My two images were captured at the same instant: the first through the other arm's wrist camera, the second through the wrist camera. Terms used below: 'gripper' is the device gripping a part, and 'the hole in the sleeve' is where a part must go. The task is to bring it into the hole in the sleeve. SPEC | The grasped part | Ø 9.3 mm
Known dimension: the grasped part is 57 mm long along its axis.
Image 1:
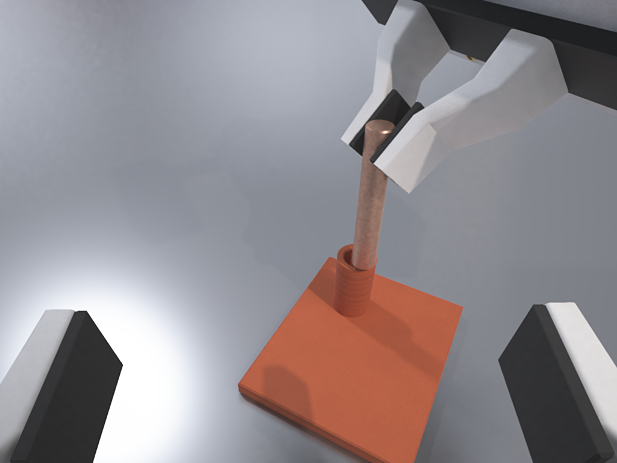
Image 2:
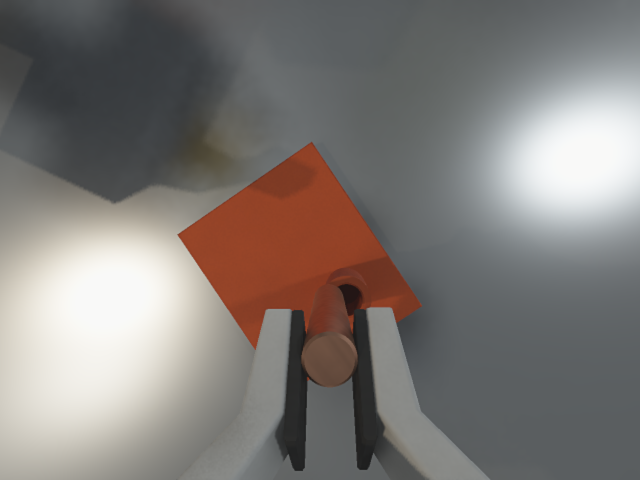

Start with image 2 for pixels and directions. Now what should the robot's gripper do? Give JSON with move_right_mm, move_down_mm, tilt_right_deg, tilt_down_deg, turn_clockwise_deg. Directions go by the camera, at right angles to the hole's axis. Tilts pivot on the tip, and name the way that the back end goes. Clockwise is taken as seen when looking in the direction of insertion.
{"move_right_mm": 5.7, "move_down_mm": 1.1, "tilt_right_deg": -2, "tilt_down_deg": 0, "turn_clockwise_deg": 0}
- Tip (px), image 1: (363, 262)
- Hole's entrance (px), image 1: (357, 257)
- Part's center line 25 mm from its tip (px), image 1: (370, 210)
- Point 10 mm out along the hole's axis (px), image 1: (359, 238)
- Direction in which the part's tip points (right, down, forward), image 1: [-0.01, 0.78, 0.62]
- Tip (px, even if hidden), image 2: (328, 298)
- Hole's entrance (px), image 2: (346, 300)
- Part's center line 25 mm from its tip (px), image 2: (328, 316)
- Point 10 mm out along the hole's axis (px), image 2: (347, 306)
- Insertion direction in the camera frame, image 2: [0.04, -0.03, 1.00]
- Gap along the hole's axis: 2.5 mm
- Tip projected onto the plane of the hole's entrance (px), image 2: (328, 297)
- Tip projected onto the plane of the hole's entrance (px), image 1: (362, 267)
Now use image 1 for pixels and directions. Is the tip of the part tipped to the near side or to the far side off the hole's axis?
Near side
